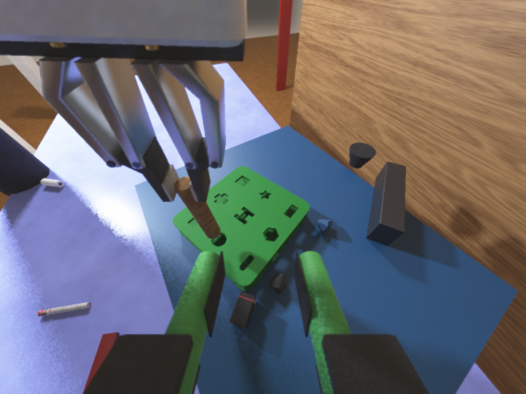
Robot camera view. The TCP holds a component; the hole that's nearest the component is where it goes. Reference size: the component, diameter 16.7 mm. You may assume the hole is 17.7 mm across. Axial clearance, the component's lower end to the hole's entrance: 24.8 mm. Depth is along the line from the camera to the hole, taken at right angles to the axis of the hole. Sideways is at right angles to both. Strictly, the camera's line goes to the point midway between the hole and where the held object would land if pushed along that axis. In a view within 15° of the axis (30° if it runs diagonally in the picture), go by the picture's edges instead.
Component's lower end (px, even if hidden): (213, 232)
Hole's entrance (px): (219, 239)
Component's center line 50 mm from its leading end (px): (198, 207)
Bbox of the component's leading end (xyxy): [207, 226, 220, 238]
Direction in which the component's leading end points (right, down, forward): [0.08, 0.62, 0.78]
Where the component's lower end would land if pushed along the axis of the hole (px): (218, 242)
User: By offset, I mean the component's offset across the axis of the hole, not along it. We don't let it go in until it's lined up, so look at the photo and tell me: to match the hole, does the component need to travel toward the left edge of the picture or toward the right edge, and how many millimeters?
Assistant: Toward the right edge, 3 mm
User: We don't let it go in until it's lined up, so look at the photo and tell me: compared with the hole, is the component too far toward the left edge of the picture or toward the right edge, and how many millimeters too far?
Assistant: Toward the left edge, 3 mm
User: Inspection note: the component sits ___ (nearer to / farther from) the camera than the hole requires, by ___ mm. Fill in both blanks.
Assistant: Nearer to, 2 mm
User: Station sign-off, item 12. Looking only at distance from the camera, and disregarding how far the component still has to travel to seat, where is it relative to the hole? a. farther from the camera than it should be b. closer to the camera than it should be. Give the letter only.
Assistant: b
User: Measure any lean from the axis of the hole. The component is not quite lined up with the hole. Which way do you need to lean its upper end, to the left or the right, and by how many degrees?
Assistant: To the right, 3°
